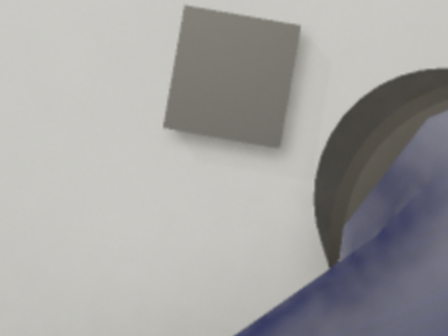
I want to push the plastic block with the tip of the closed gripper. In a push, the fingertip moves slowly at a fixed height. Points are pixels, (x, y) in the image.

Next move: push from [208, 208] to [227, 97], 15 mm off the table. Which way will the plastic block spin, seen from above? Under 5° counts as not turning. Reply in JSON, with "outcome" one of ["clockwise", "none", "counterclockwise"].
{"outcome": "none"}
